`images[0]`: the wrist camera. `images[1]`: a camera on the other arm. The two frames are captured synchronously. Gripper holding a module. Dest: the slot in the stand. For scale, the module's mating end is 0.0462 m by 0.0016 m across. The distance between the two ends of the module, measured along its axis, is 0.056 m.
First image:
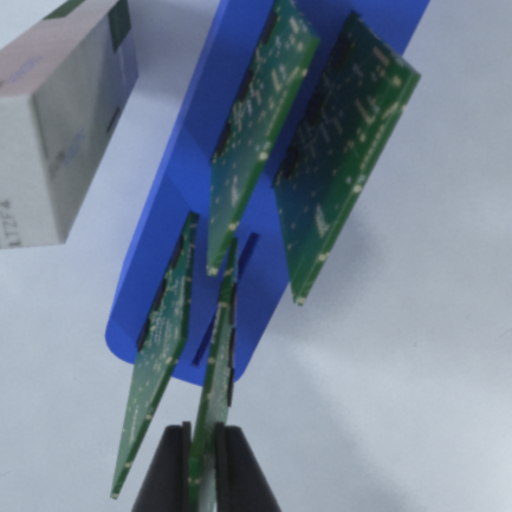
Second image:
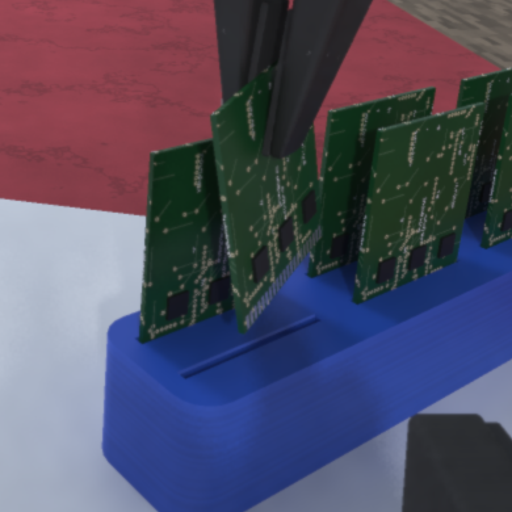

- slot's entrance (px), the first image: (223, 303)
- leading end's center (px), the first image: (233, 308)
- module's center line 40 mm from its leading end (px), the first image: (208, 454)
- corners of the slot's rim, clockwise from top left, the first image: (251, 232), (258, 235), (198, 366), (191, 364)
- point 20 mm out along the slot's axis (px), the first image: (223, 351)
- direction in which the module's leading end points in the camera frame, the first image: [0.20, -0.52, 0.83]
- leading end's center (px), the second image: (283, 280)
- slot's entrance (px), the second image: (254, 344)
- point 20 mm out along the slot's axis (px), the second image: (262, 273)
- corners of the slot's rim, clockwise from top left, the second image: (179, 372), (315, 315), (321, 318), (185, 377)
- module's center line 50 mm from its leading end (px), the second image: (264, 98)
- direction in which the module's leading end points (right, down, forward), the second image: [0.15, 0.91, 0.38]
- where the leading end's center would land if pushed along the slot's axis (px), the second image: (278, 331)
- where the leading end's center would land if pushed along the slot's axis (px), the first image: (232, 275)
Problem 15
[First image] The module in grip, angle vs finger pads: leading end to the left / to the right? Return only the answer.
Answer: right
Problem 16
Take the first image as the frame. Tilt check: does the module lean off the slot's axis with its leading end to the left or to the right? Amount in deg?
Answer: right, 8°
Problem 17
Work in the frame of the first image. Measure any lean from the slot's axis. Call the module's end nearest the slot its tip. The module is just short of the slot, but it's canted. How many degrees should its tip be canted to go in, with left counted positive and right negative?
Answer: +8°
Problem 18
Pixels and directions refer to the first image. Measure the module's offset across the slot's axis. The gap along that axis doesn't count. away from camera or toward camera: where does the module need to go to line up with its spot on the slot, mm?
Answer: away from camera, 8.8 mm
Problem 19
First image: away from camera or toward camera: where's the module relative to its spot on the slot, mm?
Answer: toward camera, 8.8 mm
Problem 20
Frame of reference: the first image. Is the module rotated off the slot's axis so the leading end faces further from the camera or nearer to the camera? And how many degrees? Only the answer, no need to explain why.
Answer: nearer, 9°
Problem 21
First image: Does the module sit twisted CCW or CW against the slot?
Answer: It sits twisted 19° CCW.
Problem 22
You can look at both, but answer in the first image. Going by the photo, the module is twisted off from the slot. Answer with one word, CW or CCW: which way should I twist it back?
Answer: CW
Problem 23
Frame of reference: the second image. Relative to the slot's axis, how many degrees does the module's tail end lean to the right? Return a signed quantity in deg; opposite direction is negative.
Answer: -11
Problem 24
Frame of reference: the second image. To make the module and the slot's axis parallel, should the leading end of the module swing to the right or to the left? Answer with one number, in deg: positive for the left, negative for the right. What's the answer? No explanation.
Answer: 11
